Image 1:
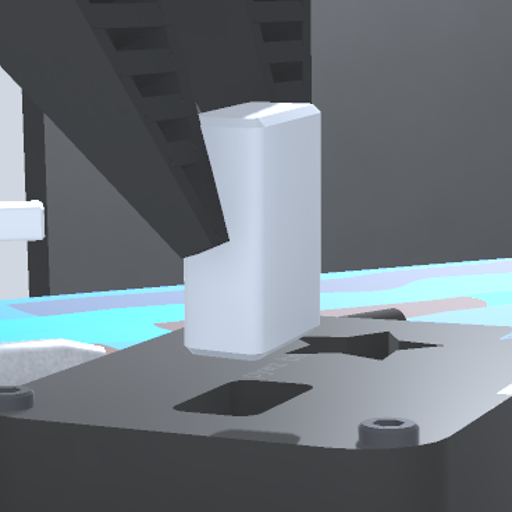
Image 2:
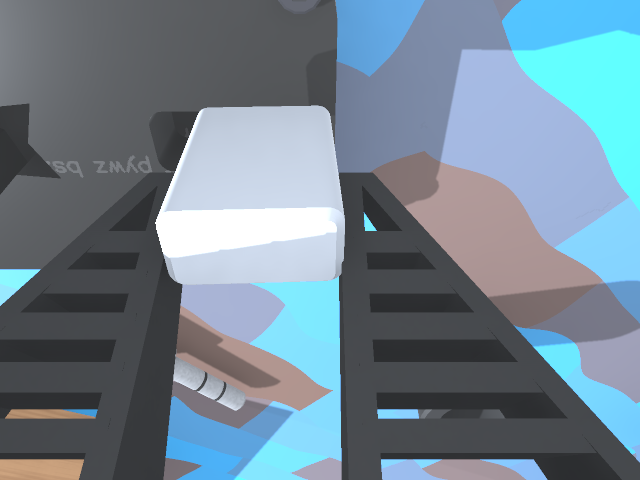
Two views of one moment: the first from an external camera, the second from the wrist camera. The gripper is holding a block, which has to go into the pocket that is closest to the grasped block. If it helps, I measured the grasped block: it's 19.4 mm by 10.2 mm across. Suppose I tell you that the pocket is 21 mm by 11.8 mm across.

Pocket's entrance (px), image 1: [244, 397]
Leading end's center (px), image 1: [253, 342]
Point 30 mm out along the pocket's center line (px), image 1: [239, 161]
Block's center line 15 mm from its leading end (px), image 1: [253, 218]
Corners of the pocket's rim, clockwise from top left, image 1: [164, 410], [236, 378], [319, 385], [252, 417]
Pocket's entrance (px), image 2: [213, 143]
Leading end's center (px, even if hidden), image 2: [266, 136]
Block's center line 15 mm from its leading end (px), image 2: [260, 189]
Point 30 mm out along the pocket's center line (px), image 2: [172, 259]
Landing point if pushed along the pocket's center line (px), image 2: [270, 109]
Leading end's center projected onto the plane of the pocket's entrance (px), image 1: [255, 418]
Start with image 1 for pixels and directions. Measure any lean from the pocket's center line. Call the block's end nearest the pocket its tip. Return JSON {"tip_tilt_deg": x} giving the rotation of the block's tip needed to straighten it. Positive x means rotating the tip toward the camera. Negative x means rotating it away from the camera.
{"tip_tilt_deg": 3}
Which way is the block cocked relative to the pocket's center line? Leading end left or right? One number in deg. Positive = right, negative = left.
-1
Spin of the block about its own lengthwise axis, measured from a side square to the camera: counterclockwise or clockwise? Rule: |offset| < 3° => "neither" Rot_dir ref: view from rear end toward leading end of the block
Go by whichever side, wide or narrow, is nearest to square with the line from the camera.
Clockwise
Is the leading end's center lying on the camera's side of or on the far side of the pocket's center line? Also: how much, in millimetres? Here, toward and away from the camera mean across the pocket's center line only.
12 mm to the camera's side
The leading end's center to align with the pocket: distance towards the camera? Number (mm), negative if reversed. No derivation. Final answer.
-12
